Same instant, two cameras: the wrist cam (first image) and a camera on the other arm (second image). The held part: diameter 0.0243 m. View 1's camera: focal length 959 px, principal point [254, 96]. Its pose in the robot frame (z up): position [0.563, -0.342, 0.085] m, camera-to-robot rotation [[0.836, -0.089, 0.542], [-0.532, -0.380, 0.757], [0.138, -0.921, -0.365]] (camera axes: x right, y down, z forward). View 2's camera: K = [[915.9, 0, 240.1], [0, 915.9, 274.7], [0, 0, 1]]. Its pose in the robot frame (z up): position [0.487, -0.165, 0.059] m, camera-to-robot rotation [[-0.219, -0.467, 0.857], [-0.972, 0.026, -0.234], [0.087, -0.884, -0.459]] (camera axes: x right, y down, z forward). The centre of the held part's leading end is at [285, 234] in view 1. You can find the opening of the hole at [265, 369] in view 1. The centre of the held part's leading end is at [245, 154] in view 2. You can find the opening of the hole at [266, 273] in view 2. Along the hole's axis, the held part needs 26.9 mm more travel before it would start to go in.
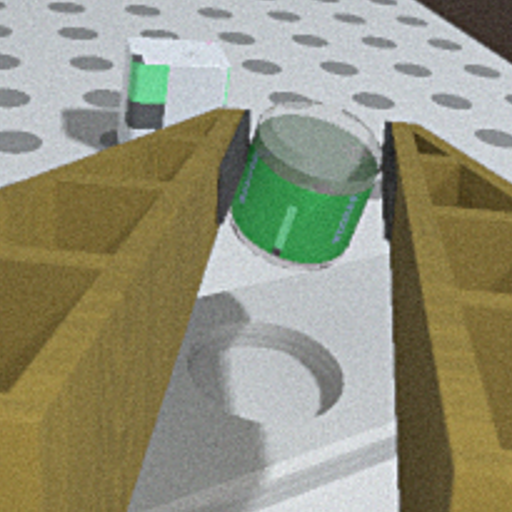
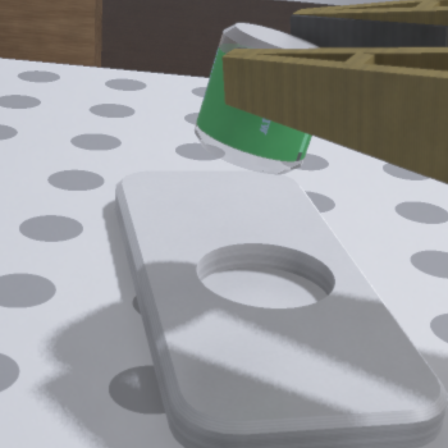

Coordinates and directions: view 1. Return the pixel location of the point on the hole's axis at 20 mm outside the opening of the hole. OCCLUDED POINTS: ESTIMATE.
[280, 284]
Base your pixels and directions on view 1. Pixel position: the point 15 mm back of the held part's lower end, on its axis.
[307, 175]
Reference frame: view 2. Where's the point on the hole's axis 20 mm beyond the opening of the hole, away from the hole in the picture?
[275, 192]
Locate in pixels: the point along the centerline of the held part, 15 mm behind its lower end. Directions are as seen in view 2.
[267, 88]
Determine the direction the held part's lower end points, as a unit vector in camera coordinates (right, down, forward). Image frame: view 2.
[-0.30, 0.87, 0.39]
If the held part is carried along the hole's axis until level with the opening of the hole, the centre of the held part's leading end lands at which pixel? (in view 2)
[235, 265]
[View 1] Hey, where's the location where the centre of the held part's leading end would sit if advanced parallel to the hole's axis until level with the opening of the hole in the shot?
[266, 346]
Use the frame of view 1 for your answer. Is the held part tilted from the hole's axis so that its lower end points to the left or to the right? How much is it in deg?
8° left
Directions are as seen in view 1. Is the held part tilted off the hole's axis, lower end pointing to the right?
No
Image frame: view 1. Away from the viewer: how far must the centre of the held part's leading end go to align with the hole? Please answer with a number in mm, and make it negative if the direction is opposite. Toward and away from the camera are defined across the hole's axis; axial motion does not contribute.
-7.5
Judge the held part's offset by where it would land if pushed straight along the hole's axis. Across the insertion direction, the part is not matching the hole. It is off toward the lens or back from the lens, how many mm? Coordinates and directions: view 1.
Back from the lens, 7.5 mm.
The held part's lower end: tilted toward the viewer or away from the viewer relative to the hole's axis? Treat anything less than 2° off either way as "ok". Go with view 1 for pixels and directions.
Away
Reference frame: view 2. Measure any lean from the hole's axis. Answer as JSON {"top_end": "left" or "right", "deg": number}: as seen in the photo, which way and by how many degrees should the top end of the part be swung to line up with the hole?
{"top_end": "left", "deg": 12}
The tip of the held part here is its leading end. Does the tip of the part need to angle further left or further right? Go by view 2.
Further right
